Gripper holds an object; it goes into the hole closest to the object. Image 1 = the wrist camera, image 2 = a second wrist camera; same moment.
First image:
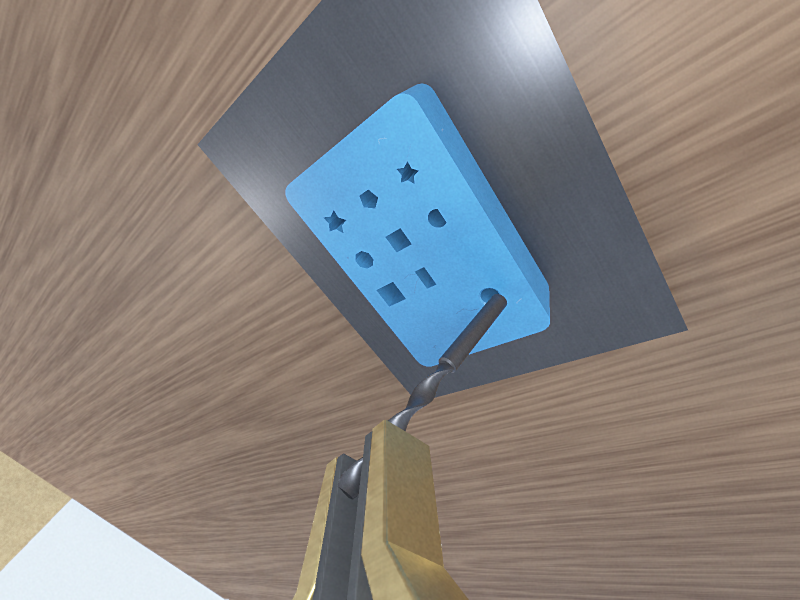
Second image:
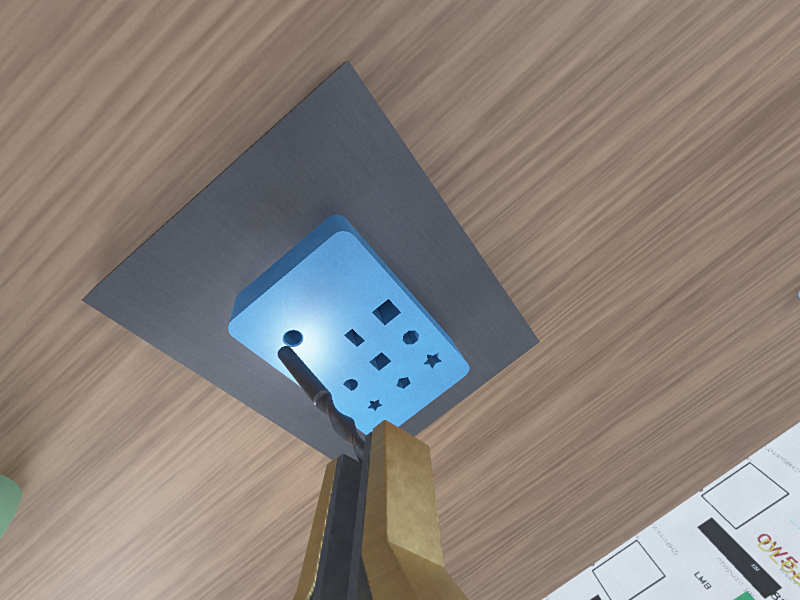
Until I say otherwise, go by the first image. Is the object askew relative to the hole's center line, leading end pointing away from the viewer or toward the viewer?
Toward
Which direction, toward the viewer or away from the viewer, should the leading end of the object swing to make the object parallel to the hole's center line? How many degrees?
Away, 5°
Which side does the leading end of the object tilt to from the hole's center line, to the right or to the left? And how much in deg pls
Right, 20°
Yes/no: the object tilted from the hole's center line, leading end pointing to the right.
Yes
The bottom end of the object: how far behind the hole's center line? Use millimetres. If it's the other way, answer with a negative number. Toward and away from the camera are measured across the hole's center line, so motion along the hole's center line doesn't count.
-2
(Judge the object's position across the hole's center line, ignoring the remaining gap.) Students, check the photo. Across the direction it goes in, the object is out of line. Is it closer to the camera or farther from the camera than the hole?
Closer
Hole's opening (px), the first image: [489, 297]
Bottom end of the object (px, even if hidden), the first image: [499, 300]
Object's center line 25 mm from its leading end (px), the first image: [460, 349]
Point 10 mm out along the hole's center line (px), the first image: [486, 315]
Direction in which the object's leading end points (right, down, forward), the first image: [0.59, -0.54, 0.60]
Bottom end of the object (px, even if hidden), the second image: [284, 352]
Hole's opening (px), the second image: [293, 338]
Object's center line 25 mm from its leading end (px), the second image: [312, 386]
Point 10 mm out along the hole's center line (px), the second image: [293, 354]
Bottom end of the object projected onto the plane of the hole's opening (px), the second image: [284, 345]
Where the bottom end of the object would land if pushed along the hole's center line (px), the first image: [501, 292]
